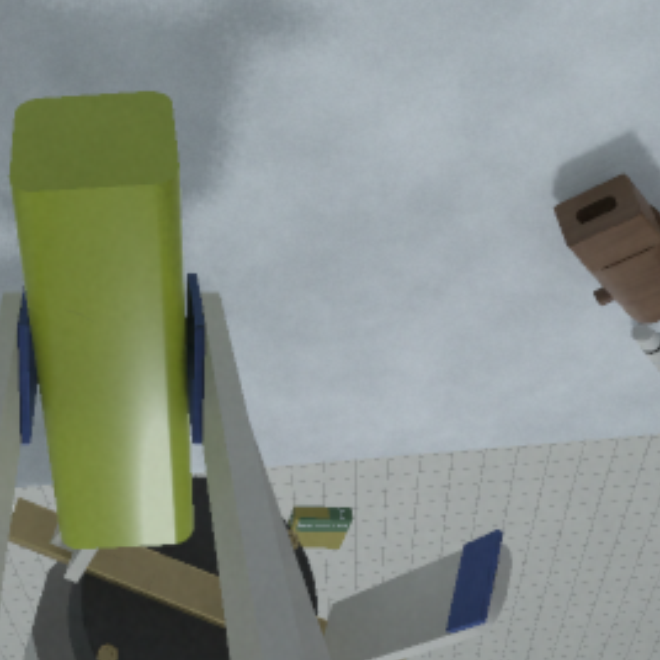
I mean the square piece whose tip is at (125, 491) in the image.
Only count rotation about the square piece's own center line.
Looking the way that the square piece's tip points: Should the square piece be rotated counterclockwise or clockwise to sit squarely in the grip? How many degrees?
Clockwise, 1.1 deg
